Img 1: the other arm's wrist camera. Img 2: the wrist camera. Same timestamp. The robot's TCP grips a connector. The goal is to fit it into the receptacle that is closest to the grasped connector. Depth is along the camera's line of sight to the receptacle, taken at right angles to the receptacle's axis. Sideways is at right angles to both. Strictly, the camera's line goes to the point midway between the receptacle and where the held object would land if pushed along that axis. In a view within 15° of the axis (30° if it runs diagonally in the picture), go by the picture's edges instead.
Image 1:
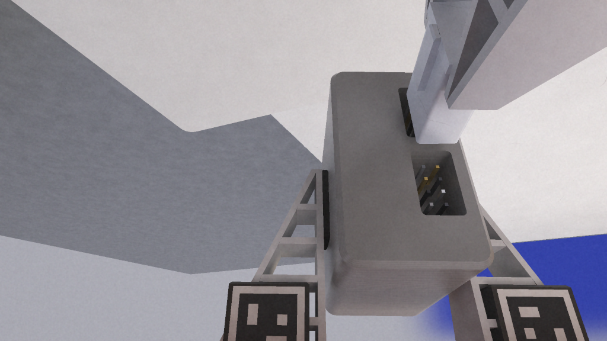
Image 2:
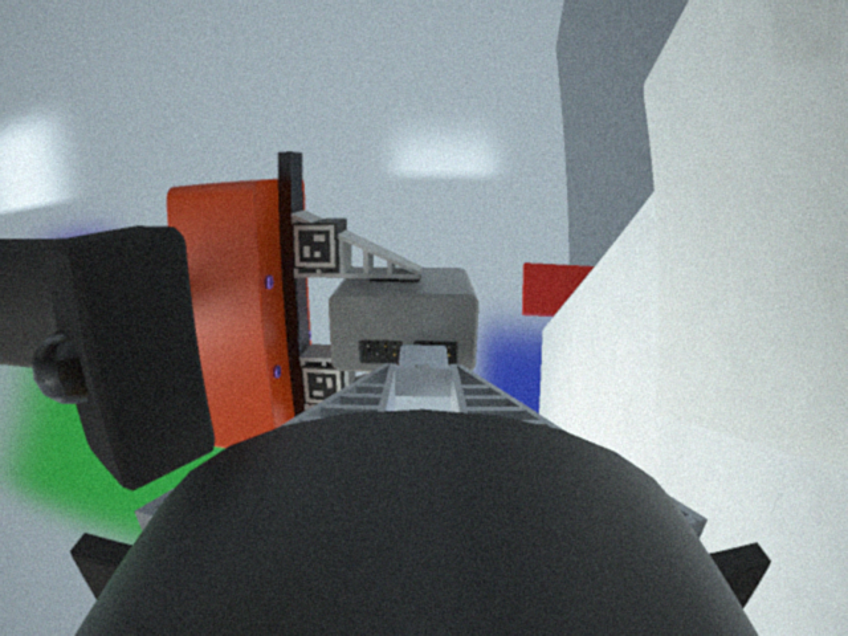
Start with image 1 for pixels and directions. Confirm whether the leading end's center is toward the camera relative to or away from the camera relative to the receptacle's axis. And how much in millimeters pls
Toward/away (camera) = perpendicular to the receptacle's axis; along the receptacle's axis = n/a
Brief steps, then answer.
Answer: Image 1: leading end at x=430, y=117, receptacle at x=421, y=111
Image 2: leading end at x=423, y=357, receptacle at x=435, y=352
Let g be the gap along the axis, d the offset away from image 1's camera, and s the offset to the right in image 1
s ≈ 2.3 mm
In image 1 it looks -0.5 mm out along the axis: 0.71 g + 0.7 d - 0.01 s = -0.5
In image 2 it looks -4.2 mm across the axis (right is positive): 0.85 d - 0.52 s = -4.2
Solving: g = 2.8 mm, d = -3.5 mm
Answer: Toward, 3.5 mm
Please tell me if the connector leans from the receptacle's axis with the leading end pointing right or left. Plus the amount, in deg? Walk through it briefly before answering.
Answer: Leading end at x=430, y=117
10 mm back along its center line: x=444, y=82
If it were straight, that would be at x=446, y=82
The difference has a component of 2.0 px left
At about 5.34 px/mm, that's 2.0 / 5.34 = 0.4 mm
Its tail end leans asin(0.4 / 10) = 2° that way, so its leading end points right
Answer: Right, 2°
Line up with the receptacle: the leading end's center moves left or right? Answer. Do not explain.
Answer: Left
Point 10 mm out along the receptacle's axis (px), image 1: x=435, y=78
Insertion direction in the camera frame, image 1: [-0.01, 0.54, 0.84]
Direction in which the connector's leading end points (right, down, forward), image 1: [0.03, 0.54, 0.84]
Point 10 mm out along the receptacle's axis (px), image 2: x=436, y=364
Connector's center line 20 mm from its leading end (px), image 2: x=423, y=380
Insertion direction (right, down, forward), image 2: [0.00, -0.30, 0.95]
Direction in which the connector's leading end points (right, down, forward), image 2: [0.00, -0.26, 0.96]
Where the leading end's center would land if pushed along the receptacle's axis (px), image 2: x=423, y=354
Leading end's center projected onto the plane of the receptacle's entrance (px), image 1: x=426, y=125
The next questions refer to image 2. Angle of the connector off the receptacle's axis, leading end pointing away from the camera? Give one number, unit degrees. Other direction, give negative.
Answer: 2
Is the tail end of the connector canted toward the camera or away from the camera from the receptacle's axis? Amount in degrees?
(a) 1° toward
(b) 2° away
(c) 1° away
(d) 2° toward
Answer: d
